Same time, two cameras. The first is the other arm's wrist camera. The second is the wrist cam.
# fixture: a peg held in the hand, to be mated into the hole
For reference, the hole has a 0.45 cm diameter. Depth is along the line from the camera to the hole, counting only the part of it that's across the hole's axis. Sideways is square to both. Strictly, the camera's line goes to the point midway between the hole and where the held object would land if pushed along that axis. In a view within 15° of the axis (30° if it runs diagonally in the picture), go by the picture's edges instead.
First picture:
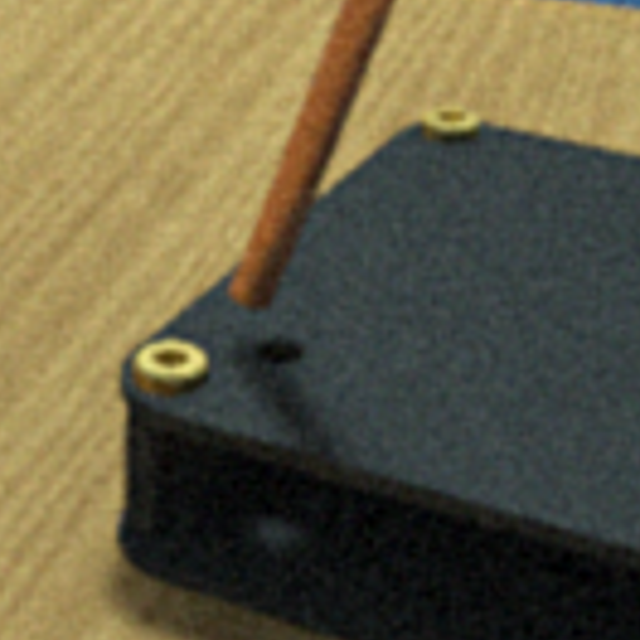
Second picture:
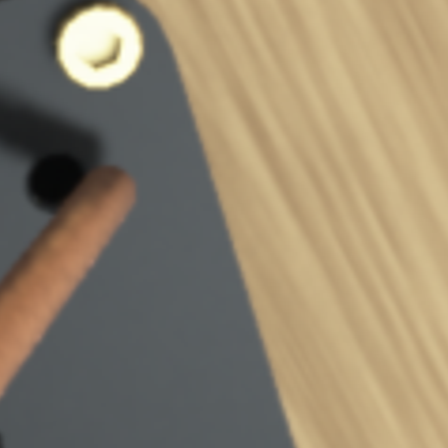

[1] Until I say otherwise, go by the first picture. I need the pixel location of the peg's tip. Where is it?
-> (252, 294)
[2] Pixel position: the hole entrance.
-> (280, 350)
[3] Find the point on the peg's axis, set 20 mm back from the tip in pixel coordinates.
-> (317, 131)
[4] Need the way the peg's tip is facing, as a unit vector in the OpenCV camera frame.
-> [-0.28, 0.75, 0.59]
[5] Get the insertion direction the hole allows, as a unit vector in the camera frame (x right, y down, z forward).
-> [-0.04, 0.92, 0.38]
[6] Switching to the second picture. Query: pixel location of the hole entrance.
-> (57, 182)
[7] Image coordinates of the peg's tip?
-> (109, 191)
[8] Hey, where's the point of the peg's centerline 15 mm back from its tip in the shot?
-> (60, 255)
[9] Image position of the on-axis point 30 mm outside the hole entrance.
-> (115, 327)
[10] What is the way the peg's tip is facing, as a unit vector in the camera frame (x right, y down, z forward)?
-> [0.06, -0.17, 0.98]
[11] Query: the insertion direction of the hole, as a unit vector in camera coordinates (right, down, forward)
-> [-0.30, -0.19, 0.94]
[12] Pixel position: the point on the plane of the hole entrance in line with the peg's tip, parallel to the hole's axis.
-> (100, 173)
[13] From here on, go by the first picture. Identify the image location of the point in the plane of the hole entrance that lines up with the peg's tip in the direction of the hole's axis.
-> (250, 339)
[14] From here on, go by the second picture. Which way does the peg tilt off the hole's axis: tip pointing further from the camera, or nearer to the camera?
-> Further
